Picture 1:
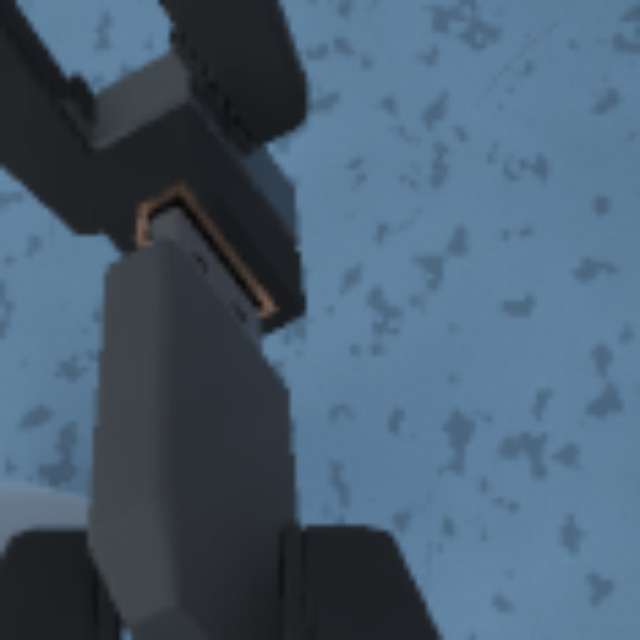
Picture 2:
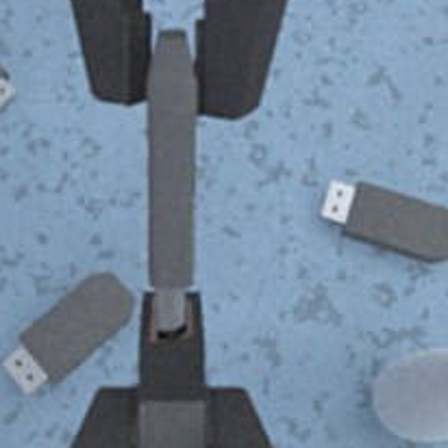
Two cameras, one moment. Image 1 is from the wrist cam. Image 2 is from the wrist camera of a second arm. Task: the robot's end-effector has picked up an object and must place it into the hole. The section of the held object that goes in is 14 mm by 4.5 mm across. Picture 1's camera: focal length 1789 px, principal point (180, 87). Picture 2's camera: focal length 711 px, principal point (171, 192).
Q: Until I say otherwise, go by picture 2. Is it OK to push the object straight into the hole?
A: Yes. It's lined up and straight, so guide it straight in.
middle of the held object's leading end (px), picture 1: (198, 270)
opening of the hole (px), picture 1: (198, 263)
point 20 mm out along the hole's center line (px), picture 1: (200, 403)
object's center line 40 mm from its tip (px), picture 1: (201, 595)
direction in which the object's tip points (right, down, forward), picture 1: [0.00, -0.49, 0.87]
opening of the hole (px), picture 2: (171, 317)
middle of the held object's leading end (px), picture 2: (171, 310)
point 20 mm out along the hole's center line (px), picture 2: (171, 210)
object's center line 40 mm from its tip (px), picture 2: (171, 81)
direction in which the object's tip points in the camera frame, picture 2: [0.00, 0.94, 0.33]
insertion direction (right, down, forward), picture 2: [0.00, 0.94, 0.33]
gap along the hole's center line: 1.6 mm
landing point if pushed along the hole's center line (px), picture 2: (171, 318)
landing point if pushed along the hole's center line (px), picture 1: (198, 260)

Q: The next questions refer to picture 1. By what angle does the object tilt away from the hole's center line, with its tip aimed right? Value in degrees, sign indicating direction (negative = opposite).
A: 0
